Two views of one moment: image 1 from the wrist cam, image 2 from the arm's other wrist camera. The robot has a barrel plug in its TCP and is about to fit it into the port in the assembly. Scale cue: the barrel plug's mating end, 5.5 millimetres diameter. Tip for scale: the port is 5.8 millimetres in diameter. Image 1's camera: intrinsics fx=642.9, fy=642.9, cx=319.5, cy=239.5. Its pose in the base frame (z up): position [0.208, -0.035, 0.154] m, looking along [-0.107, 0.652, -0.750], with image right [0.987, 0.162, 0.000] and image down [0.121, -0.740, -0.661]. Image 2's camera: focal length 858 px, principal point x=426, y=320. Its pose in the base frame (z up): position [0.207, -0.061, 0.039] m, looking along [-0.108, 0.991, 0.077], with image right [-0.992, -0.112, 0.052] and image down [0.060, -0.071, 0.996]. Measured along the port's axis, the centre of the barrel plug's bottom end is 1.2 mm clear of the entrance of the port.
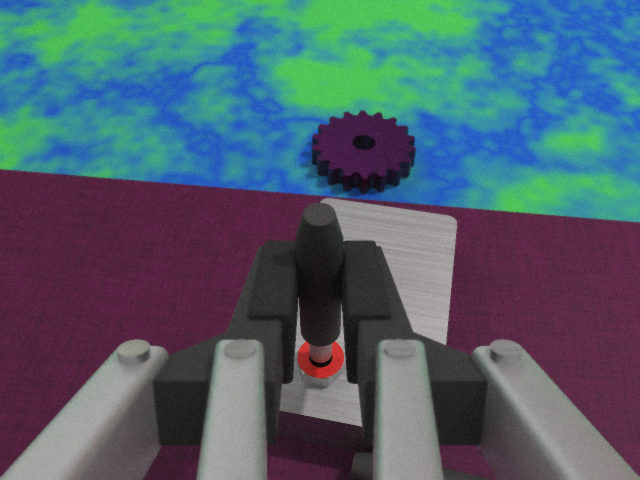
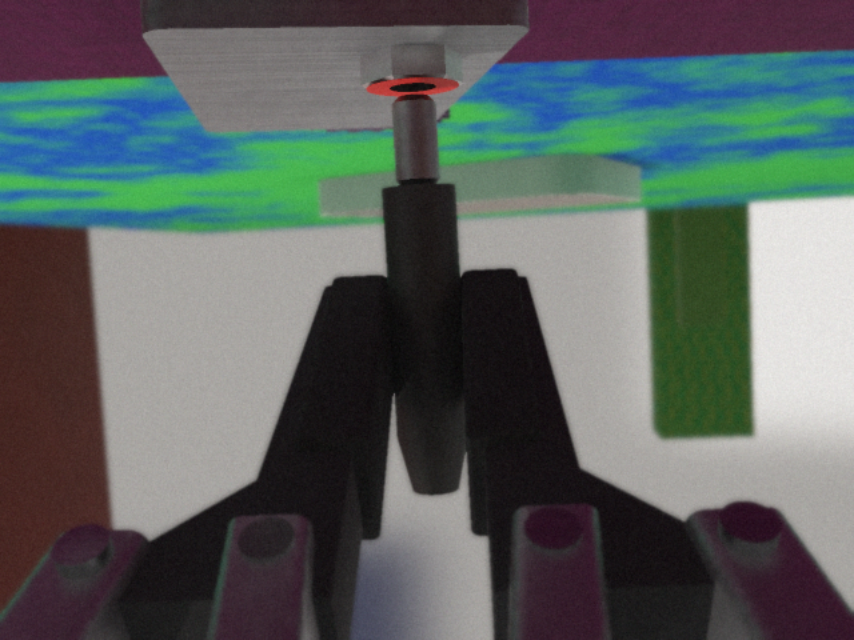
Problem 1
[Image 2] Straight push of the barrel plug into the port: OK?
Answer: Yes. It's lined up and straight, so slide it straight in.

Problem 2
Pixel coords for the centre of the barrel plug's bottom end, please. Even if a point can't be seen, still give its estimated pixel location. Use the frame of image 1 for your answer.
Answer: x=320, y=354

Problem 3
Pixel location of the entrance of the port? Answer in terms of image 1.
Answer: x=320, y=357

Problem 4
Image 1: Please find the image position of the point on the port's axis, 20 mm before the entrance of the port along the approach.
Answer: x=320, y=309

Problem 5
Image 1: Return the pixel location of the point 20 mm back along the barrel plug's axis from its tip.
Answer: x=320, y=306

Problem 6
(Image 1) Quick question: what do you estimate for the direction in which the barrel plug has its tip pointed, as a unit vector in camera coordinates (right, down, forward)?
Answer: [0.01, 0.66, 0.75]

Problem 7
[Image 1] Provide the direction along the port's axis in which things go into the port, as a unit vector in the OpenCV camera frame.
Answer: [0.00, 0.66, 0.75]

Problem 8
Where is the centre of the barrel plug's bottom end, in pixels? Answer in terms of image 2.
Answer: x=413, y=97

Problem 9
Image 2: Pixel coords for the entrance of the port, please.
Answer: x=412, y=87

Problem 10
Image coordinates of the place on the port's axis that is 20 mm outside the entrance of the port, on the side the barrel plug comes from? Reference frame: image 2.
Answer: x=421, y=250

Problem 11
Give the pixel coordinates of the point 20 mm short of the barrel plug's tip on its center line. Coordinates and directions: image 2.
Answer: x=422, y=259

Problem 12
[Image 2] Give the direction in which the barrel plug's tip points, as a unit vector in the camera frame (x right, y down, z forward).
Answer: [-0.06, -1.00, -0.08]

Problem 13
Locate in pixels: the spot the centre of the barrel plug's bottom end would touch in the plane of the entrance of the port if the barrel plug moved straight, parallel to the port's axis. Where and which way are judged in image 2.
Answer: x=412, y=87

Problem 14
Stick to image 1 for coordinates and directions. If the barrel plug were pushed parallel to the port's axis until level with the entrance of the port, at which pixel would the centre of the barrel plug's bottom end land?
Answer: x=320, y=357
